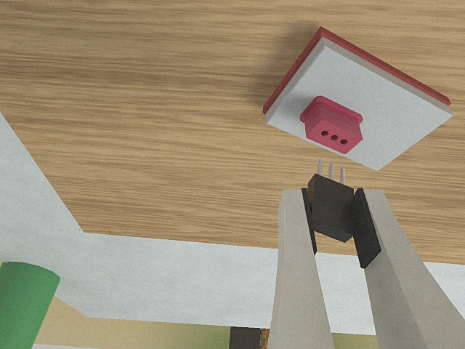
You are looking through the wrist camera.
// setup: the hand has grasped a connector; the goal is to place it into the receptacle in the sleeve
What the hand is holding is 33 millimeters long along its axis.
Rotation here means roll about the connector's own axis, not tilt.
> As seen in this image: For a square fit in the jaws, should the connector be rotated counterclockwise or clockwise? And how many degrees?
17° counterclockwise

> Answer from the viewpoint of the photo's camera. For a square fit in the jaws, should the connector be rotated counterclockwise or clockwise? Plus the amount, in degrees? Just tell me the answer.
17° counterclockwise

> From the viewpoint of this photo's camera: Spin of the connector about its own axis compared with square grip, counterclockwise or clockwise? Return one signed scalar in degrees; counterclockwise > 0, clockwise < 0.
-17

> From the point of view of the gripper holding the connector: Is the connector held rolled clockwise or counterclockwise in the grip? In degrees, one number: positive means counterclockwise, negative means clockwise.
-17
